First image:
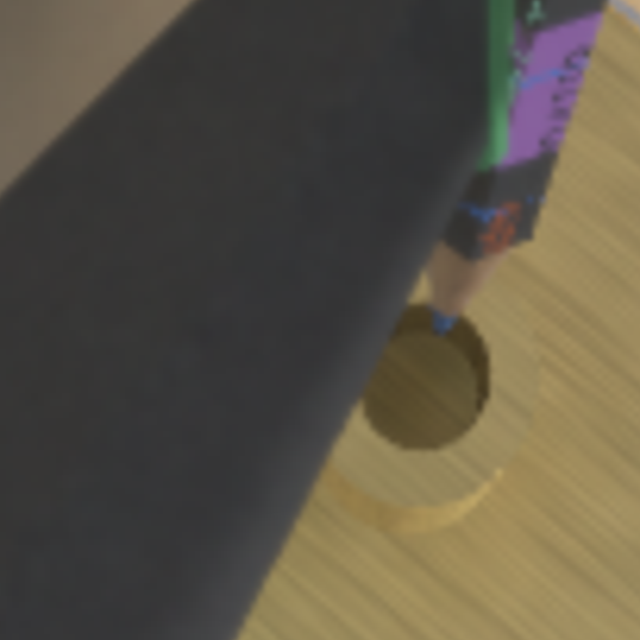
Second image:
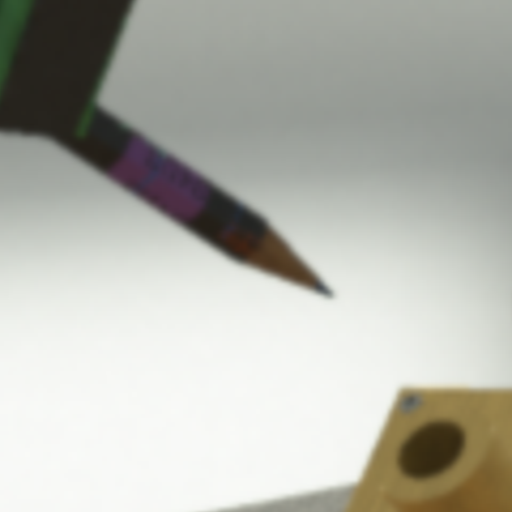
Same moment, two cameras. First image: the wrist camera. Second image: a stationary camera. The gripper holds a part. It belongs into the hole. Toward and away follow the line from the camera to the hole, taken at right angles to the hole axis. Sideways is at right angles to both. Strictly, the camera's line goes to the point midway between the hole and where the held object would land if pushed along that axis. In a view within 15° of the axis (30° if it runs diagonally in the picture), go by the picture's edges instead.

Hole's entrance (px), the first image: [423, 375]
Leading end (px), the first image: [440, 327]
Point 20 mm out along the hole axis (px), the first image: [431, 347]
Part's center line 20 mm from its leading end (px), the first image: [483, 176]
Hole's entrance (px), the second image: [431, 449]
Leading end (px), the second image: [333, 296]
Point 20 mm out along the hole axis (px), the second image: [378, 371]
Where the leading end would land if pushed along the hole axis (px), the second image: [435, 447]
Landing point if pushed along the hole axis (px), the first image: [423, 383]
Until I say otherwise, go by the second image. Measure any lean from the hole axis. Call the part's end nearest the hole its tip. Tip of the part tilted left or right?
Right
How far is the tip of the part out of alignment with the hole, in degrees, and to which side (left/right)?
19.4 degrees, right
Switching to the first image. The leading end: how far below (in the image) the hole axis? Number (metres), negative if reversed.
0.0006
